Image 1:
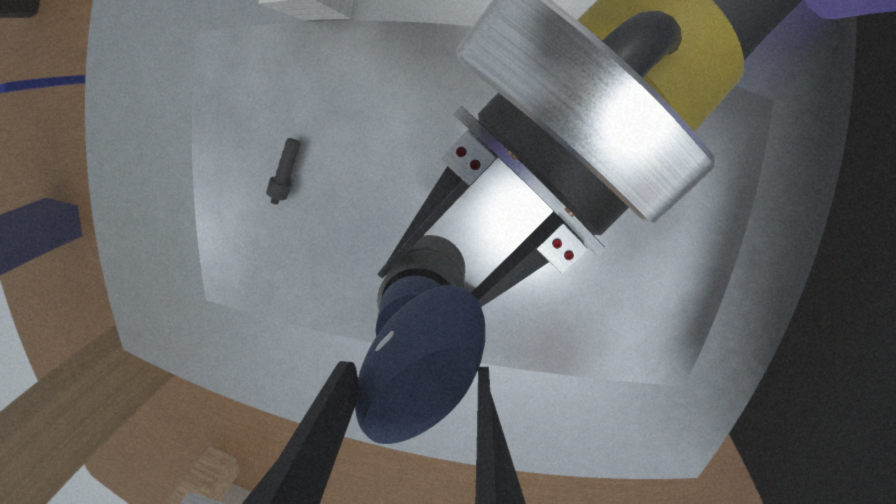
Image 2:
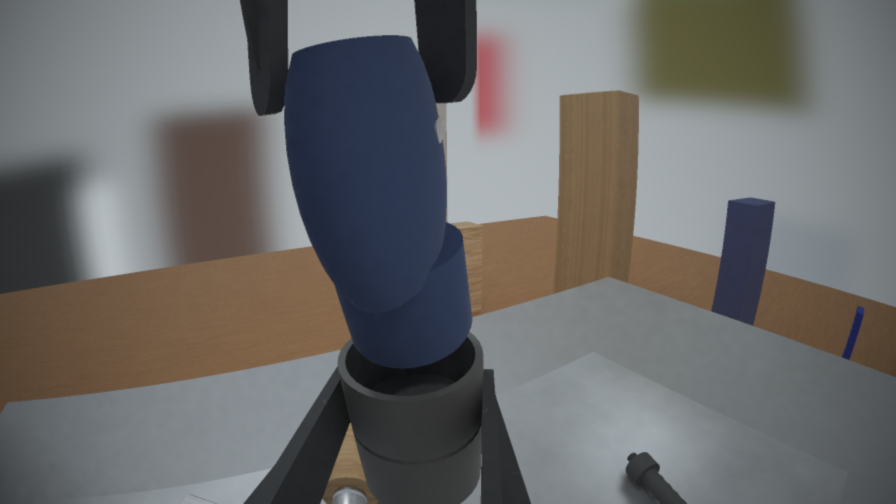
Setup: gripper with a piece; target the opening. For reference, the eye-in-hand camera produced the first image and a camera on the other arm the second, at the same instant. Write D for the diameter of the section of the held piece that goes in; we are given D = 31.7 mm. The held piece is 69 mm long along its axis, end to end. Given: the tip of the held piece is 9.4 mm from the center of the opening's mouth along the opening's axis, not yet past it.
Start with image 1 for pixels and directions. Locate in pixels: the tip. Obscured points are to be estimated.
(415, 308)

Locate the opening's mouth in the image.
(419, 304)

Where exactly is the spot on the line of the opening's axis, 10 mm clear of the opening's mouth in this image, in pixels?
(415, 313)

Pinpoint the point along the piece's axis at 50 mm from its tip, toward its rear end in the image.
(417, 366)

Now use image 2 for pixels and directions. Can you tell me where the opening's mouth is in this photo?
(409, 353)

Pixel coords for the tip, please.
(412, 327)

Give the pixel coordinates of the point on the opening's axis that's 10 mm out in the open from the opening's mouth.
(406, 322)

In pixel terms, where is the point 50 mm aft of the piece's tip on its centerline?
(373, 135)

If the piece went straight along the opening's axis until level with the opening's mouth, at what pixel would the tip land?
(414, 357)

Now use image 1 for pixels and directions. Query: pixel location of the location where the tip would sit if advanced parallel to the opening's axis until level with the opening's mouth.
(418, 299)

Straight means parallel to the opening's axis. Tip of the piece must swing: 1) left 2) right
2

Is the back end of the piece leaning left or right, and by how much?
Right, 8°

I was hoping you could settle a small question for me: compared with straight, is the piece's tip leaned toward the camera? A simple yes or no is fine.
No

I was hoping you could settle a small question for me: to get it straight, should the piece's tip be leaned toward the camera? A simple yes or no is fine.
Yes

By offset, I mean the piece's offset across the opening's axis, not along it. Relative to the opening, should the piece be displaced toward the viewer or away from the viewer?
Away from the viewer

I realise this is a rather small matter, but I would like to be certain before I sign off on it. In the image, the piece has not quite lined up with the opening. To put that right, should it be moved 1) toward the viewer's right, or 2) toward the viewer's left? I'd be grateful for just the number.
1
